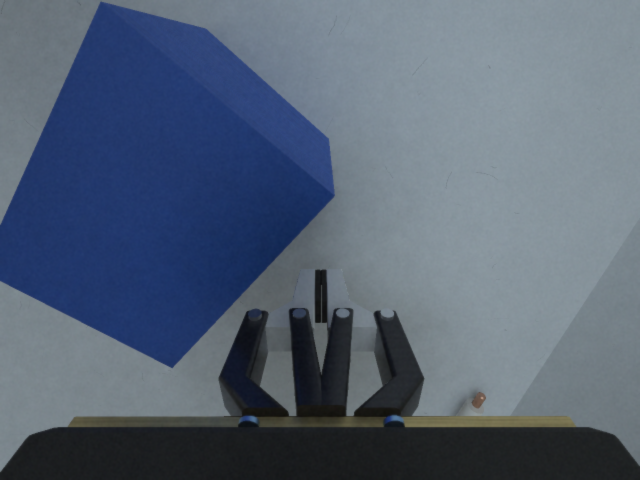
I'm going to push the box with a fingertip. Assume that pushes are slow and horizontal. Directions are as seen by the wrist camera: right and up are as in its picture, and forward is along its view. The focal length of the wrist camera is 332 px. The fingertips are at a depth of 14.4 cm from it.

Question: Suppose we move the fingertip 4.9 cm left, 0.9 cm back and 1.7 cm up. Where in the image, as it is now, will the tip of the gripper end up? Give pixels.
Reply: [199, 241]

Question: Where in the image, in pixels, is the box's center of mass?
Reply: [189, 191]

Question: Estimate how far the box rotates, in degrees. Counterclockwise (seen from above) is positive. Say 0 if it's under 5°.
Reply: -40

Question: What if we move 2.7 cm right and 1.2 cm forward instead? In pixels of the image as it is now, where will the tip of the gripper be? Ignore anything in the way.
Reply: [379, 277]

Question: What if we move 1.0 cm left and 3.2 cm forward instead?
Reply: [301, 272]

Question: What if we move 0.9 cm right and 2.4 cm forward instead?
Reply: [337, 274]

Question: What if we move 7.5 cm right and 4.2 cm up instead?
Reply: [495, 182]

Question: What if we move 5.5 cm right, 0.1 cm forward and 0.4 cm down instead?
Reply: [447, 289]
